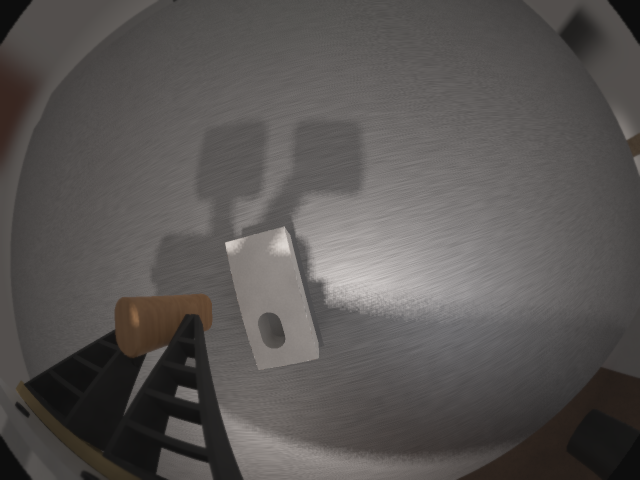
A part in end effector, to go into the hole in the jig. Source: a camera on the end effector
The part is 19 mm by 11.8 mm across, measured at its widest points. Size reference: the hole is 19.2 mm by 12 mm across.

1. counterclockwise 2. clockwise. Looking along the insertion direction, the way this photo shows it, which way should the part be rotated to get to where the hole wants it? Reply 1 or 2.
1
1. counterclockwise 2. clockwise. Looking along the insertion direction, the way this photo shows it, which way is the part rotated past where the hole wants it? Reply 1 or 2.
2
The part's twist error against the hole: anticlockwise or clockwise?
The twist error is clockwise.
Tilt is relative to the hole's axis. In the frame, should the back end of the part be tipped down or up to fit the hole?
down
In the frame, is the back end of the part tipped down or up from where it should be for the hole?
up
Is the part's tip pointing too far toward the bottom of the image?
Yes
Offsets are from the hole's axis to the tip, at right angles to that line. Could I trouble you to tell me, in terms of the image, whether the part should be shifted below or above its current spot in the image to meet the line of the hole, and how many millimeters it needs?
Below, 8 mm
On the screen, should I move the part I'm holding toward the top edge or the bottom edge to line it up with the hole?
bottom
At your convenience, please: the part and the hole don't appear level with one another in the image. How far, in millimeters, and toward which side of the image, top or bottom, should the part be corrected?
Toward the bottom, 8 mm
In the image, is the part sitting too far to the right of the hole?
No
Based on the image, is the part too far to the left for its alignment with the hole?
Yes
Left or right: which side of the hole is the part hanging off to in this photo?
left
